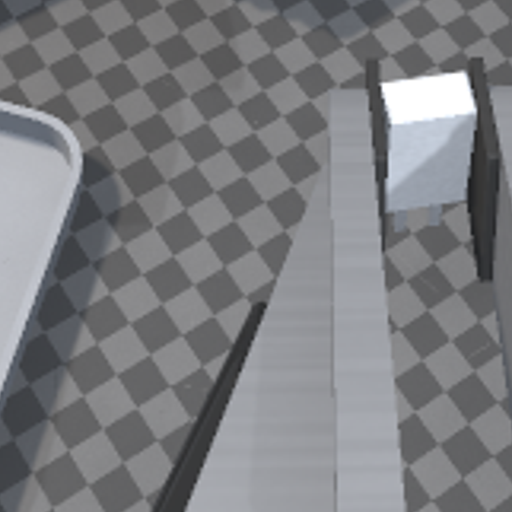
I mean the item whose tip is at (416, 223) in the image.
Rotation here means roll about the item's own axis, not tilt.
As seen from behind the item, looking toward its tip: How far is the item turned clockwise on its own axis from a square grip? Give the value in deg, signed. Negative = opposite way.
-9
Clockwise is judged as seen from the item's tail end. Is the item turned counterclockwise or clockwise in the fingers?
counterclockwise
